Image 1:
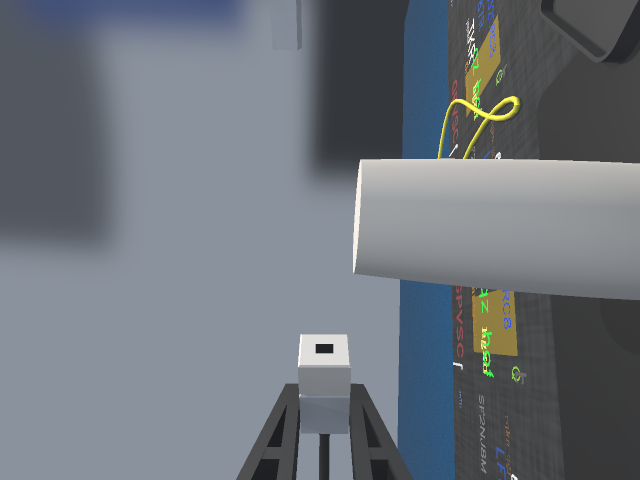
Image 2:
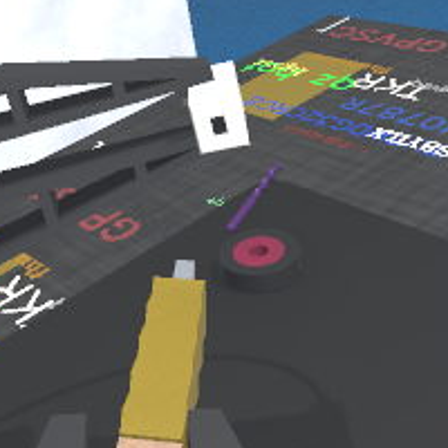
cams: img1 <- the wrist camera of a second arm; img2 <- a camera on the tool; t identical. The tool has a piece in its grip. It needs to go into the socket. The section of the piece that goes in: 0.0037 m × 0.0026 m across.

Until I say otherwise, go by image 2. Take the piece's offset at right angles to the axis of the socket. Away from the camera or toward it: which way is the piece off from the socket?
toward

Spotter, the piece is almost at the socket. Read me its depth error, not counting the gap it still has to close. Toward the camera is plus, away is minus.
+4 mm

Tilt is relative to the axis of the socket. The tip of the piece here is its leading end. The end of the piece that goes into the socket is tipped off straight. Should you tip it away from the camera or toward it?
away

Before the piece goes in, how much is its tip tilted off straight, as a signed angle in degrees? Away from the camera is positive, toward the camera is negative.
-1.7°

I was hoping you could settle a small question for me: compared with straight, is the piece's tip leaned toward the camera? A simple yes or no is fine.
Yes

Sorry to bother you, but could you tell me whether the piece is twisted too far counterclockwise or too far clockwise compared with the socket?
Clockwise

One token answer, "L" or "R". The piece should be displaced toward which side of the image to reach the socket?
R

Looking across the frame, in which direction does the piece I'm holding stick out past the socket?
To the left.

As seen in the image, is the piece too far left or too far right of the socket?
Too far left

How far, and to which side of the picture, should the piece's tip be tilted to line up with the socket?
5.6° to the left
